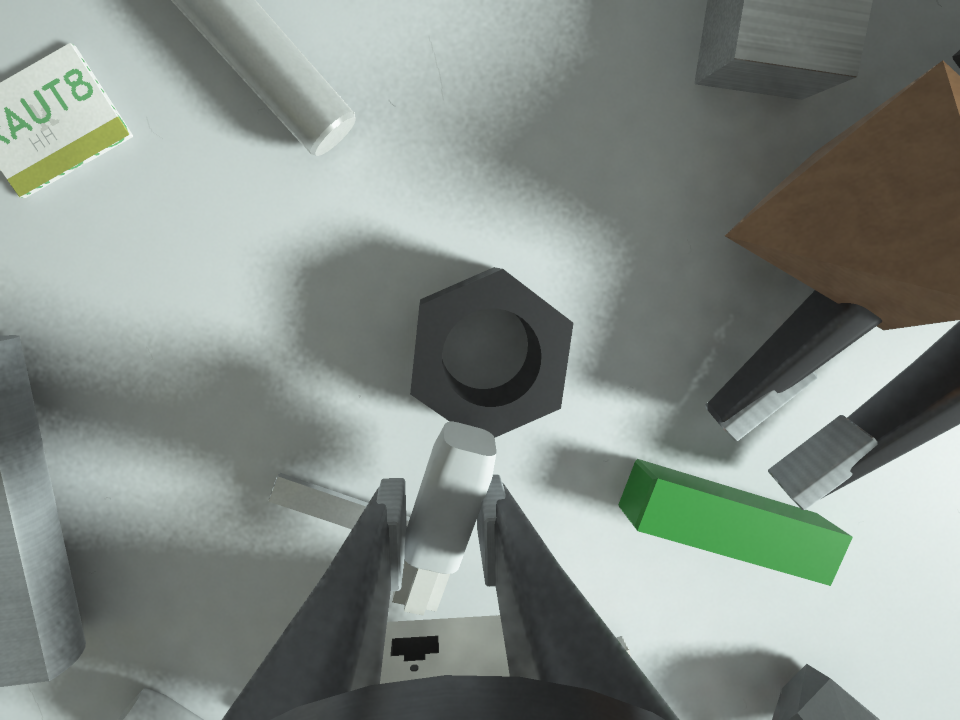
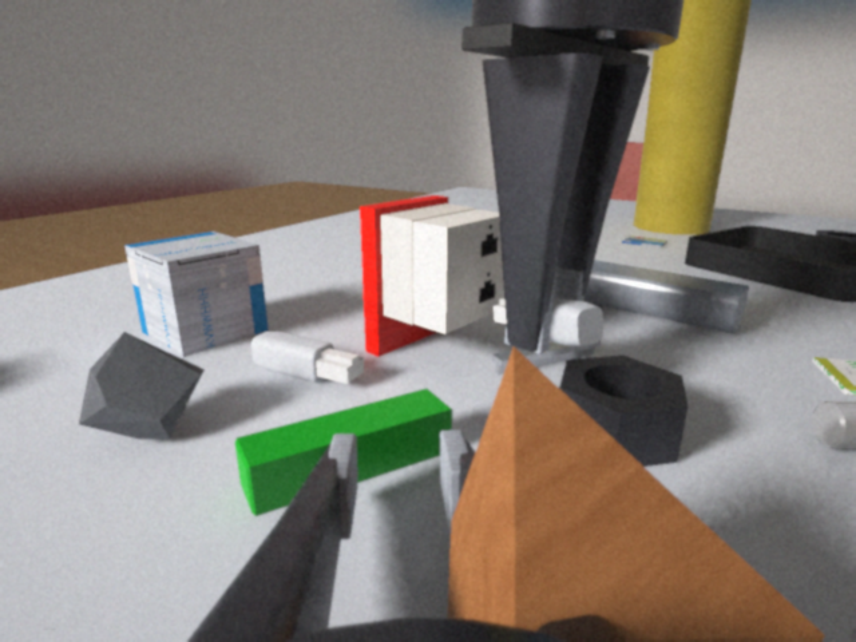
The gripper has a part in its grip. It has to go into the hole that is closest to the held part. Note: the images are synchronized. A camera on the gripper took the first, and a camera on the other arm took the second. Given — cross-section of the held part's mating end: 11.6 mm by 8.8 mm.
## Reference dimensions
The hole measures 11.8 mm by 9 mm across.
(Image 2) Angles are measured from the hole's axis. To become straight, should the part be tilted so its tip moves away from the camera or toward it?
It should be tilted so its tip moves toward the camera.

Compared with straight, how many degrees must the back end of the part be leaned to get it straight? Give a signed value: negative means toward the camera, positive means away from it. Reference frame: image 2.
+20°

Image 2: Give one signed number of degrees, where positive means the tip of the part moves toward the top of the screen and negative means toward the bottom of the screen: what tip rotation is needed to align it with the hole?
4

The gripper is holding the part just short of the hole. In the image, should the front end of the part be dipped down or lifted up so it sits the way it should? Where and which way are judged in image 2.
up

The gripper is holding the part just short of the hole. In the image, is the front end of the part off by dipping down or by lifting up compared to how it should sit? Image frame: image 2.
down

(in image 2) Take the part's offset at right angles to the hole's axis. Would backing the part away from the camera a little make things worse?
Yes

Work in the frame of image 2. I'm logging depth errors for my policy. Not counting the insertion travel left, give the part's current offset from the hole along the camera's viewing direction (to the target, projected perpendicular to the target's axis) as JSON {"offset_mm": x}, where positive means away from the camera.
{"offset_mm": 2.2}

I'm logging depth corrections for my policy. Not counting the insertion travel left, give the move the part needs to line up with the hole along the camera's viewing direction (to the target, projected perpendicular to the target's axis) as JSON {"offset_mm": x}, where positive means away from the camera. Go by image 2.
{"offset_mm": -2.2}

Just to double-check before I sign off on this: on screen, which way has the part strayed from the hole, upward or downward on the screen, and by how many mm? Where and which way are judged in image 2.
Downward, 5.4 mm

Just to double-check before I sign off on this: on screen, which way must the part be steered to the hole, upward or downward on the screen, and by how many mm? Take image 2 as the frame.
Upward, 5.4 mm

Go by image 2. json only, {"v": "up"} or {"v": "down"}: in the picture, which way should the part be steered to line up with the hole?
{"v": "up"}
